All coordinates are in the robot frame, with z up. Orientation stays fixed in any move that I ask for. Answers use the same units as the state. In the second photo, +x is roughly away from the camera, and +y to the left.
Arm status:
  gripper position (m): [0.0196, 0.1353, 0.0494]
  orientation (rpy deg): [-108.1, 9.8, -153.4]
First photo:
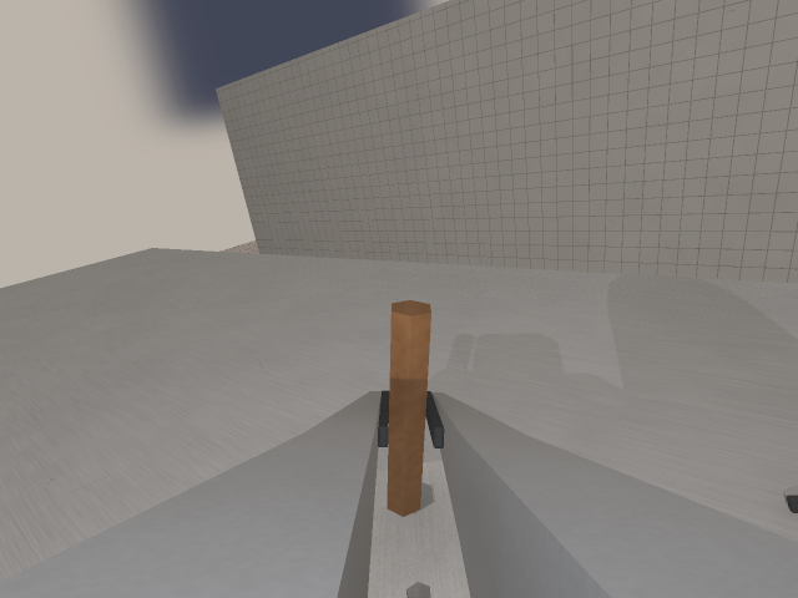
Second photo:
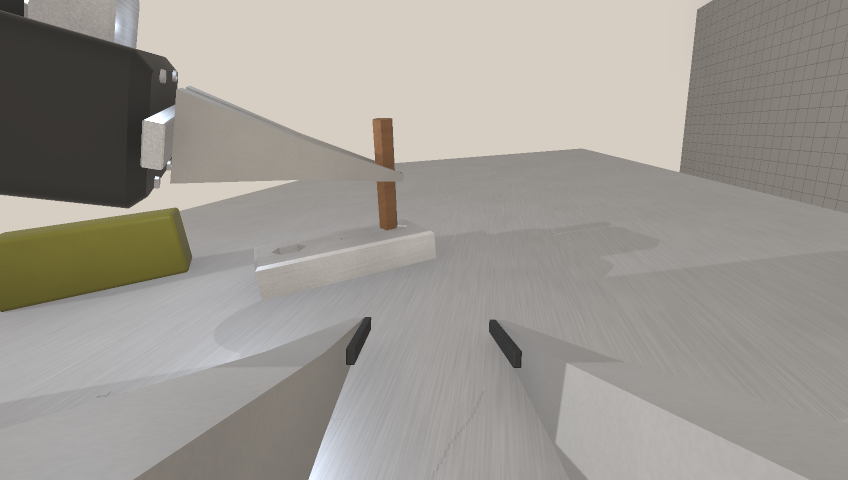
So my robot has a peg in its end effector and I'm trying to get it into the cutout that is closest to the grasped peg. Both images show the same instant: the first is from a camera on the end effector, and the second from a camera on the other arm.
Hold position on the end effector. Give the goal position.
[0.0196, 0.1353, 0.0494]
